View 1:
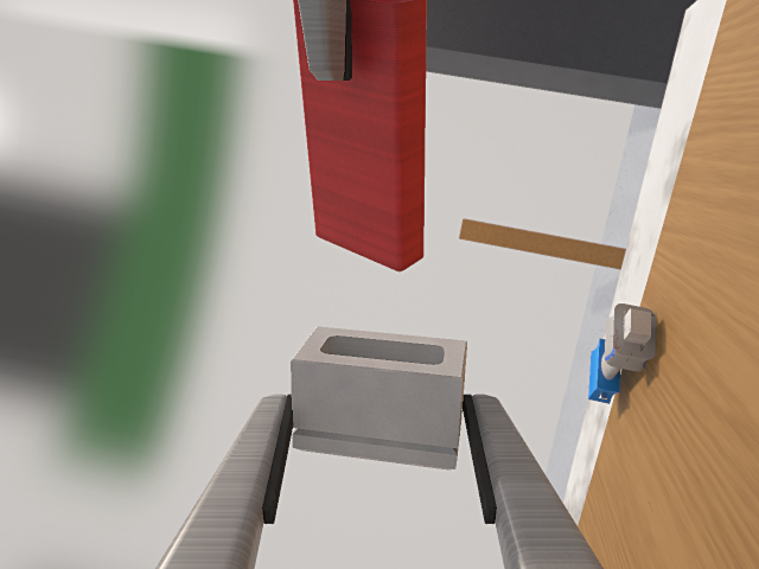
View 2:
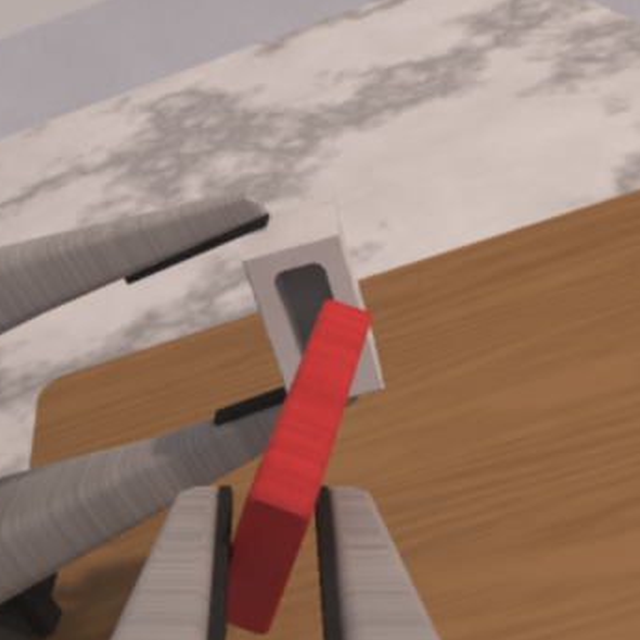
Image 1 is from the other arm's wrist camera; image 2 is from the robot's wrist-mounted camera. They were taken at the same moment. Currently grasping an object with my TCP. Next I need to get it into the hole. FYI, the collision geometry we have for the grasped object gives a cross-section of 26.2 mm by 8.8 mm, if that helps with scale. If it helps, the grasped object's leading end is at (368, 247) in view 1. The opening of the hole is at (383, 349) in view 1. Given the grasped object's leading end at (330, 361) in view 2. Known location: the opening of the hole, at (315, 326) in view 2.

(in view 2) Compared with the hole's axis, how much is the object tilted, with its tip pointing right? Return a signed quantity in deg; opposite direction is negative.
15
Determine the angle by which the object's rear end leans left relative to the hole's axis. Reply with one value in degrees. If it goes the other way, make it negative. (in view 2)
15
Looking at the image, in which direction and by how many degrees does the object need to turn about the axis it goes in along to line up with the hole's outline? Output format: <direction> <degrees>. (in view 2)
counterclockwise 31
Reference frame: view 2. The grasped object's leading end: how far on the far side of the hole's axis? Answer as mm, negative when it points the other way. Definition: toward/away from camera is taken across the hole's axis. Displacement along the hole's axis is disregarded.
-4.9
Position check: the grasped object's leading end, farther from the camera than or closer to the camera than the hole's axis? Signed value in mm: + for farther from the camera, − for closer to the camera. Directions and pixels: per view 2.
-4.9
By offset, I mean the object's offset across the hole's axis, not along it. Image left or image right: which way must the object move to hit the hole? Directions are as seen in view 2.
Image left
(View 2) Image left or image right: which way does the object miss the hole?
Image right
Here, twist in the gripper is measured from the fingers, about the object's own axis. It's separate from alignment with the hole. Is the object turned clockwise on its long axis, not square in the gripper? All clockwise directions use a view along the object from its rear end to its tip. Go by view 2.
Yes
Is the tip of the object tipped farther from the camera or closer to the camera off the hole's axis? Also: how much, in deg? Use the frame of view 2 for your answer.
Closer, 2°
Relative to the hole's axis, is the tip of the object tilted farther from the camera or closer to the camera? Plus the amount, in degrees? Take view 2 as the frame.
Closer, 2°
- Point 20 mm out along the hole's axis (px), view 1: (385, 266)
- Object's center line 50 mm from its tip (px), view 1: (357, 3)
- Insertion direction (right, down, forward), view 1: [-0.02, 0.95, 0.32]
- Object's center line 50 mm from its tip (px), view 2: (261, 558)
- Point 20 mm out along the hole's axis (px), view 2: (320, 376)
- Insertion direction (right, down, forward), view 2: [0.02, -0.44, 0.90]
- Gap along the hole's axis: 23.2 mm
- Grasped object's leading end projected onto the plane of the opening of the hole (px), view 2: (322, 304)
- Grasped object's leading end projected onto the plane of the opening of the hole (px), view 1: (366, 342)
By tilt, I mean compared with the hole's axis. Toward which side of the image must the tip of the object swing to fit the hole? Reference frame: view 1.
Left
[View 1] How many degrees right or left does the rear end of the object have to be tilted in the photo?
3° right.
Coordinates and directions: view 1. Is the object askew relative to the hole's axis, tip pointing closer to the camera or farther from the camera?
Farther
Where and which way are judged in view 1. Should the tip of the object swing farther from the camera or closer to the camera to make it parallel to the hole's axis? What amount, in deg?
Closer, 15°
